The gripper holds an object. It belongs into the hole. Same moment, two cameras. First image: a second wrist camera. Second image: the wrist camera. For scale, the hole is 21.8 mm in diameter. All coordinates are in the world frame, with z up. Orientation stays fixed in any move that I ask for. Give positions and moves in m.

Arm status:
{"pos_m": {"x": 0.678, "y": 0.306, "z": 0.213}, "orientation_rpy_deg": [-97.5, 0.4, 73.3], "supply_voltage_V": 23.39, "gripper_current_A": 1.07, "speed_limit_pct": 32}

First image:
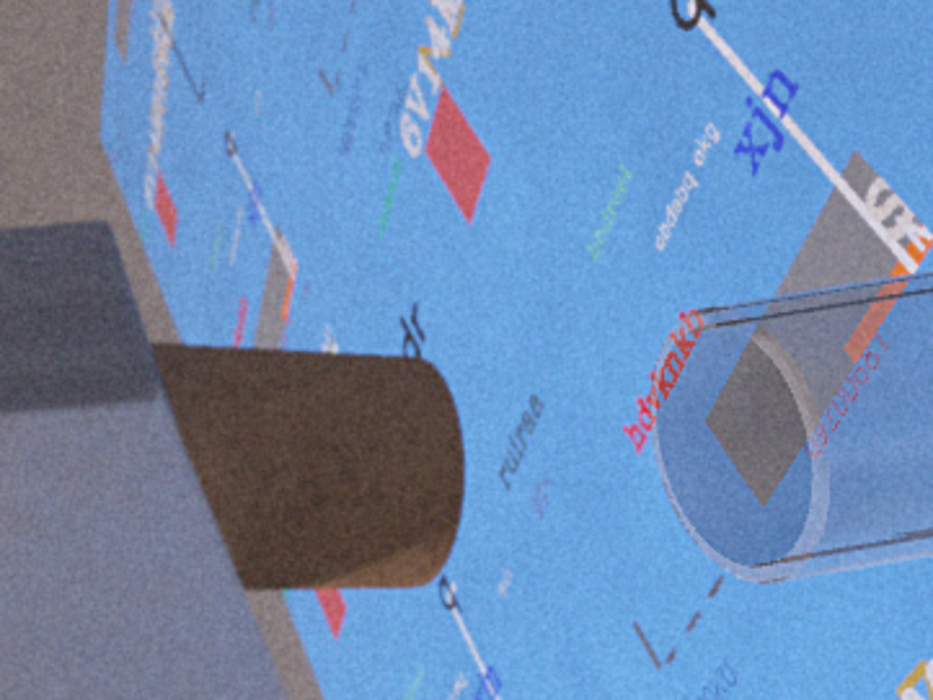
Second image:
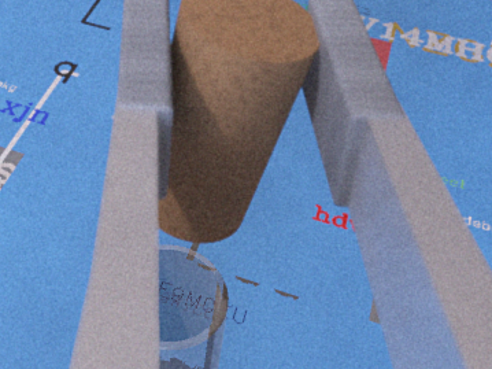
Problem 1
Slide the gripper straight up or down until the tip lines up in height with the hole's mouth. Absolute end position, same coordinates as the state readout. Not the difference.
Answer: {"x": 0.678, "y": 0.306, "z": 0.184}
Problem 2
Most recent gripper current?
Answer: 1.07 A
